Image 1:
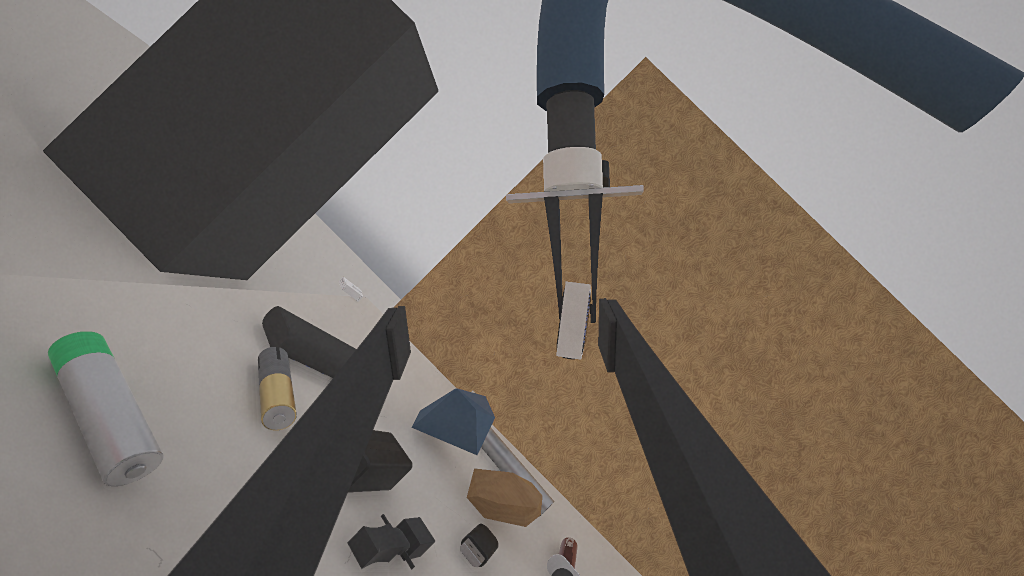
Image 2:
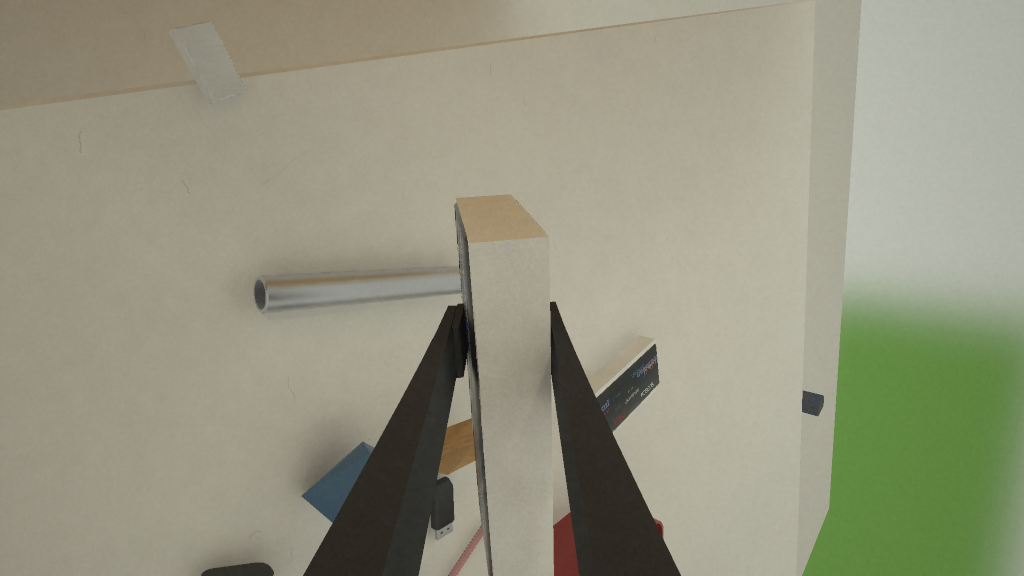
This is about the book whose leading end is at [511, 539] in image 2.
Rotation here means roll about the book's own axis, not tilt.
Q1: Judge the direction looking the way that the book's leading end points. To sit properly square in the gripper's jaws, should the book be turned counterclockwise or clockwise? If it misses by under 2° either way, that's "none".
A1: clockwise
